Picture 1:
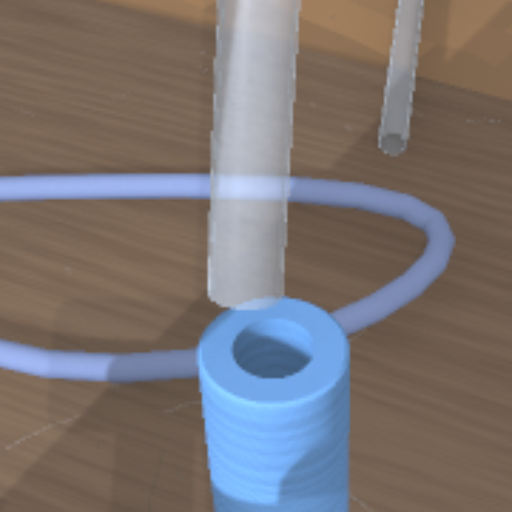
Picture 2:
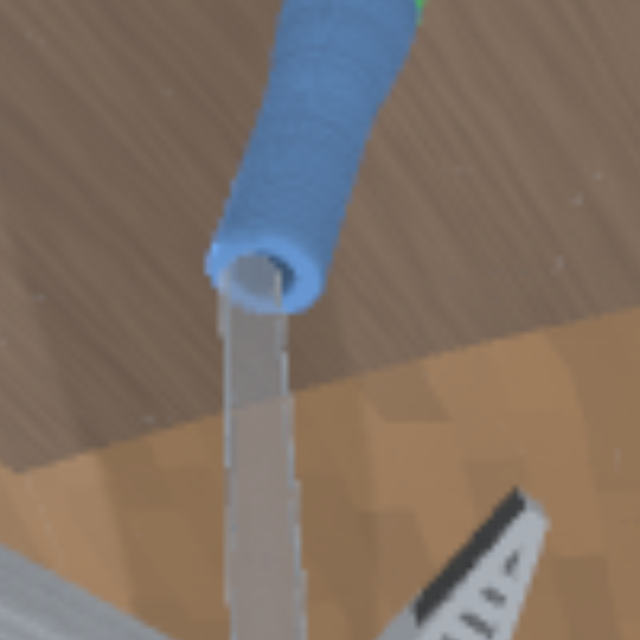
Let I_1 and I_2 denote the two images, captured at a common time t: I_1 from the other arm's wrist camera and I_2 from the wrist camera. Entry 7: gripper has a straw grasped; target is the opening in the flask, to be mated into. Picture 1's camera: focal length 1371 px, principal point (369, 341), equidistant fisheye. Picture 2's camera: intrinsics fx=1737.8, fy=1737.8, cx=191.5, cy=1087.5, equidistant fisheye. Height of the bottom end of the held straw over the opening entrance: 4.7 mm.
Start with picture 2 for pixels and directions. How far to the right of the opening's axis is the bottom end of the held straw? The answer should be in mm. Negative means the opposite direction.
-1.5
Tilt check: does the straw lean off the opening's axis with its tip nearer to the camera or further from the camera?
further
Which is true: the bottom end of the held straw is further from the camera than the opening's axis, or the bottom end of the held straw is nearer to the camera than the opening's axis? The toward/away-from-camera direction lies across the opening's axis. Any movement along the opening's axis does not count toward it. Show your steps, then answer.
Picture 2: tip at (250, 278), opening at (264, 275)
Picture 1: tip at (244, 293), opening at (273, 348)
Let g be the gap along the axis, d the offset away from picture 2's camera, and s the offset to the right in picture 2
s ≈ -1.5 mm
In picture 2 it looks 0.8 mm out along the axis: 0.71 g + 0.7 d = 0.8
In picture 1 it looks 5.3 mm out along the axis: 0.68 g - 0.7 d + 0.21 s = 5.3
Solving: g = 4.6 mm, d = -3.5 mm
Answer: nearer
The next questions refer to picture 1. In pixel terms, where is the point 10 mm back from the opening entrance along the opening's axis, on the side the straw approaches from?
(269, 273)
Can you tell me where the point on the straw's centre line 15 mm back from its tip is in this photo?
(251, 145)
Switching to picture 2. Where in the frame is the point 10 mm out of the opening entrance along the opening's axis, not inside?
(247, 330)
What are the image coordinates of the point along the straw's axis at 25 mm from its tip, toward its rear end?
(256, 390)
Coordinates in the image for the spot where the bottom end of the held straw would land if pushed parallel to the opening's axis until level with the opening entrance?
(258, 253)
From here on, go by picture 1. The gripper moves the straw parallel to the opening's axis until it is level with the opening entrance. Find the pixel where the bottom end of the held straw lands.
(247, 327)
